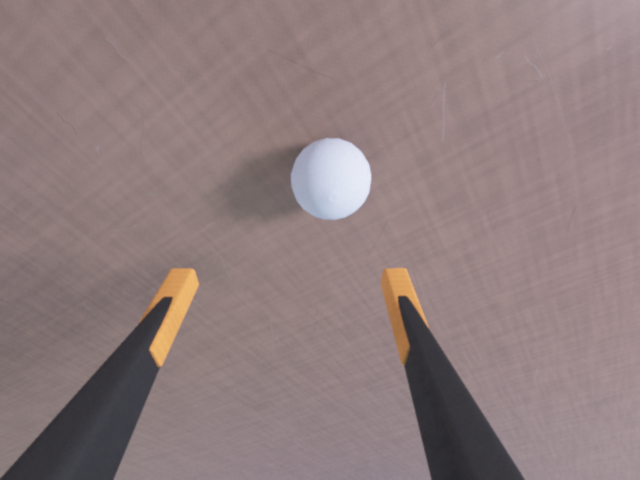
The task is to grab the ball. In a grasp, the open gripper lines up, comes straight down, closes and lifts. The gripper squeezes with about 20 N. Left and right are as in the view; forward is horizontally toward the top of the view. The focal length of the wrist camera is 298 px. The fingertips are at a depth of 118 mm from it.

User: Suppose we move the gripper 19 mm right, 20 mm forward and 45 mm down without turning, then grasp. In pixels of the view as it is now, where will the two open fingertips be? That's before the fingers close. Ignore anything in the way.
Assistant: (257, 183) and (408, 183)

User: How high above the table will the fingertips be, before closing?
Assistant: 20 mm

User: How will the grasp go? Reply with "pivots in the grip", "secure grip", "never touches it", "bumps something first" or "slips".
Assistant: secure grip
